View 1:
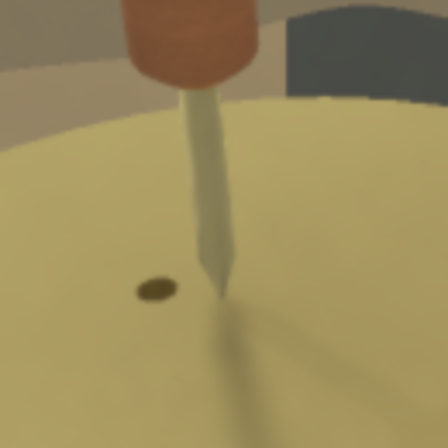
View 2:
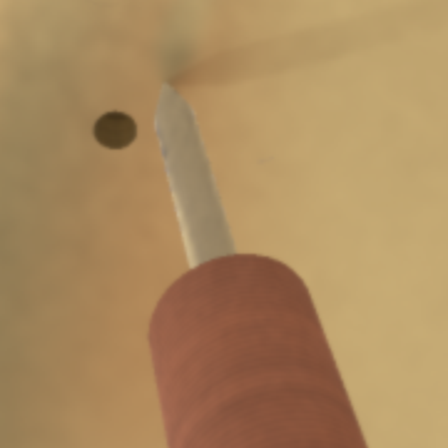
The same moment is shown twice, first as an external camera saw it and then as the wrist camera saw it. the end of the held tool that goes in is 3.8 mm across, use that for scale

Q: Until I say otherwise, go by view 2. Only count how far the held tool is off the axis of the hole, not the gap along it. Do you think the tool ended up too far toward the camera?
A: Yes

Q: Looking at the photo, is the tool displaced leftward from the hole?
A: No

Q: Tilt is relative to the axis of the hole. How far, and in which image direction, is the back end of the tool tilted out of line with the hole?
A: 9° to the right
